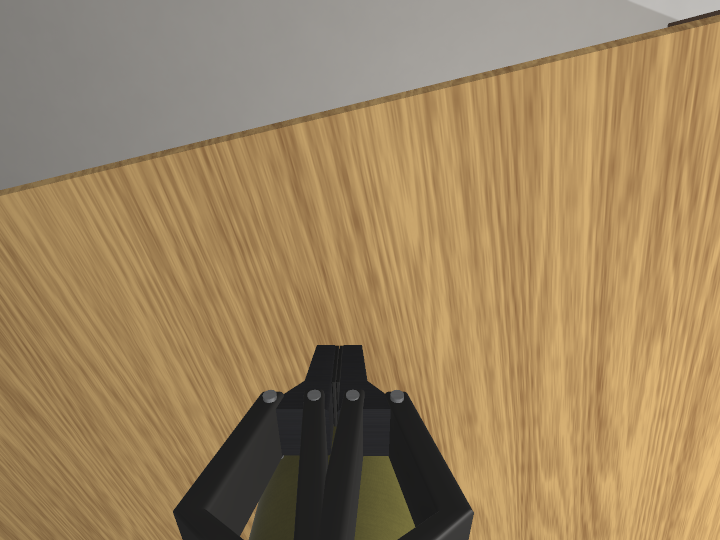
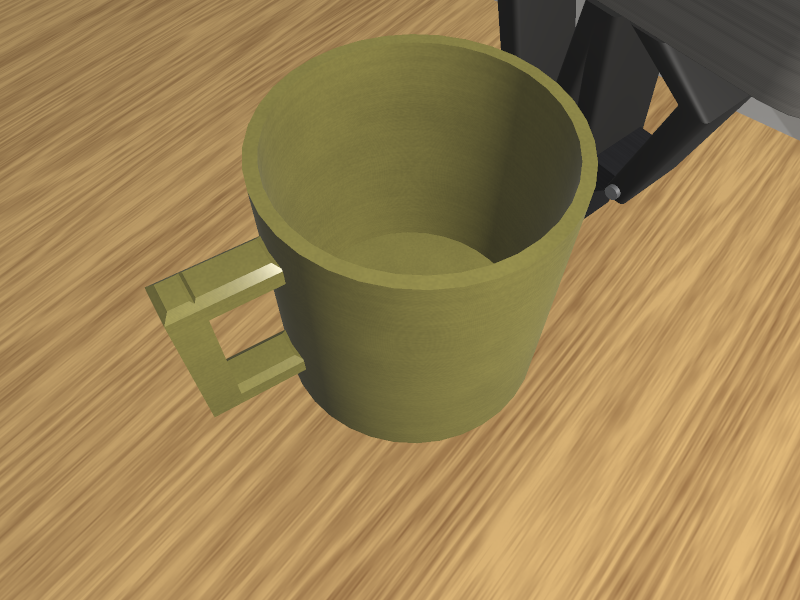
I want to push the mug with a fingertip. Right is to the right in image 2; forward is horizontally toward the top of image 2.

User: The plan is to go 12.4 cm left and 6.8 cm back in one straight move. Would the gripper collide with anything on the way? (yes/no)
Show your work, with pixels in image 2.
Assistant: Path of the gripper's tip: (567, 200) to (187, 368)
Height above the table: 1.1 cm to 1.1 cm
After 1.9 cm, a finger hits the mug at (527, 196).
Answer: yes
